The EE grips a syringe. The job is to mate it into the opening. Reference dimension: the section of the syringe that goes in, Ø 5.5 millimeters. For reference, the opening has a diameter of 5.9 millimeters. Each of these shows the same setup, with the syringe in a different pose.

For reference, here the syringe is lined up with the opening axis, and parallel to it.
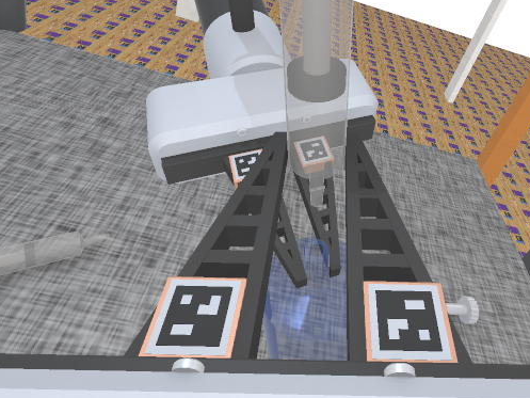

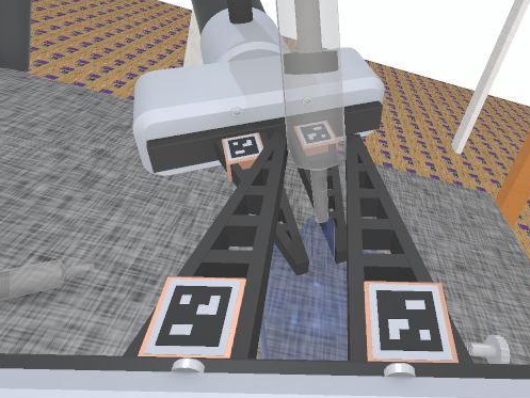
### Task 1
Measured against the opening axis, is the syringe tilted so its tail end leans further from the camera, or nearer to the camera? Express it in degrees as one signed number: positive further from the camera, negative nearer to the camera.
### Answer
17

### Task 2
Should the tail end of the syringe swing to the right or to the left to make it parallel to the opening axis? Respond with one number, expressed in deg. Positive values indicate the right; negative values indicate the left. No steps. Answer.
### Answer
2

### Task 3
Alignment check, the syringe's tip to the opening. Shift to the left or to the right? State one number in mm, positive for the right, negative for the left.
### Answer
-0.9
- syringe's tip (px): [321, 219]
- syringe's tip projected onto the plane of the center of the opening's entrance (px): [322, 227]
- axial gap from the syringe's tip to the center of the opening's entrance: 3.3 mm

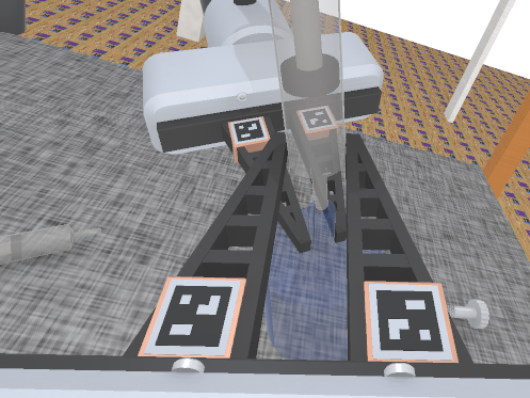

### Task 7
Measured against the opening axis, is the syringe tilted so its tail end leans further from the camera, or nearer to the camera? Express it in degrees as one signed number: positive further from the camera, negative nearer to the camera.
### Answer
0

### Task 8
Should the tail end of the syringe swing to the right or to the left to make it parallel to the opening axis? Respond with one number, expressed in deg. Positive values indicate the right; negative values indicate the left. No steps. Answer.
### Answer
4
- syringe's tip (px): [321, 205]
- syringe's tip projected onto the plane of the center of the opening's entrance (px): [321, 215]
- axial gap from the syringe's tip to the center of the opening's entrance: 4.8 mm

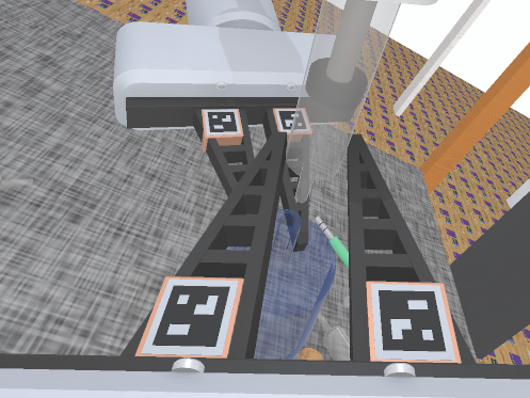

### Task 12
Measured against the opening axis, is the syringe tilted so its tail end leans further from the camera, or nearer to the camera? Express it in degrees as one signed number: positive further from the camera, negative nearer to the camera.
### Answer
-3

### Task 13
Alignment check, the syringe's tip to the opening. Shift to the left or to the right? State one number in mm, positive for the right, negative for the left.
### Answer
-2.2
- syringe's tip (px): [300, 198]
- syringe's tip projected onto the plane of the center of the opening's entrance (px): [295, 217]
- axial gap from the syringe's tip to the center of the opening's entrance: 11.0 mm

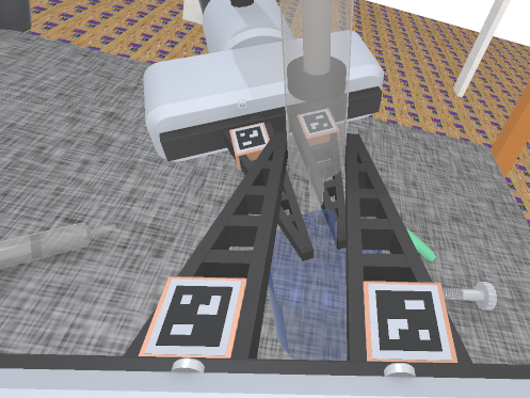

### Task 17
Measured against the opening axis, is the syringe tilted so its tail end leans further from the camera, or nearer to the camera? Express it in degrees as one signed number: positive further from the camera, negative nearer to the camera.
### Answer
0

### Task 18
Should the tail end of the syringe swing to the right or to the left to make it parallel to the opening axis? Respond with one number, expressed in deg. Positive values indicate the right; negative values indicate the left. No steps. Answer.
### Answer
-2

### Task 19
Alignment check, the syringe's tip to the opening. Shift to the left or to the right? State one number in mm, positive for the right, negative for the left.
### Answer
1.8
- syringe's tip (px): [316, 202]
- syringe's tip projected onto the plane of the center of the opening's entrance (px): [317, 221]
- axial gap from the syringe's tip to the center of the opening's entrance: 10.3 mm

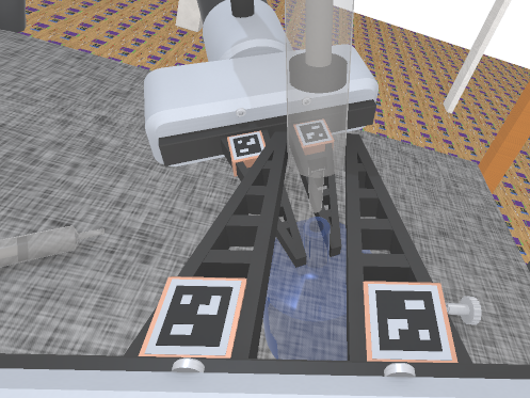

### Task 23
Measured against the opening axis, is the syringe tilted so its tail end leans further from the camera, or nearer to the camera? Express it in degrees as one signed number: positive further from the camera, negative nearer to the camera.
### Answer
5

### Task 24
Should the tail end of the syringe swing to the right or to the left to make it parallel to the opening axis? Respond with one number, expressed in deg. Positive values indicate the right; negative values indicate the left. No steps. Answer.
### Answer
-1

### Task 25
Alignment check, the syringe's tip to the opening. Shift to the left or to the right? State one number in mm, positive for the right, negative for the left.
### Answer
0.4
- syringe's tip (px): [315, 208]
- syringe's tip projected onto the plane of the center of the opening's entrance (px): [315, 239]
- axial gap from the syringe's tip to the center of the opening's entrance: 16.8 mm

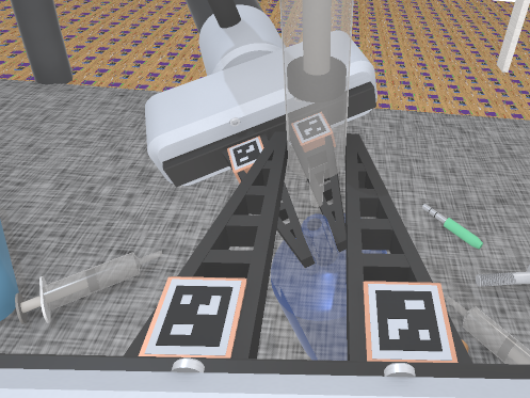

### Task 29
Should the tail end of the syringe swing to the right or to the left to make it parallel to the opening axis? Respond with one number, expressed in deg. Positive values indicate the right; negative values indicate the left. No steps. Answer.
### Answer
-13

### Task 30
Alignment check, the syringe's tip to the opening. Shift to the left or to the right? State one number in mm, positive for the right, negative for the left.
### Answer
-3.5
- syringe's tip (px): [316, 202]
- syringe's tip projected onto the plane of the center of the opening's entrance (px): [323, 222]
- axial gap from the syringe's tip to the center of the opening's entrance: 11.6 mm
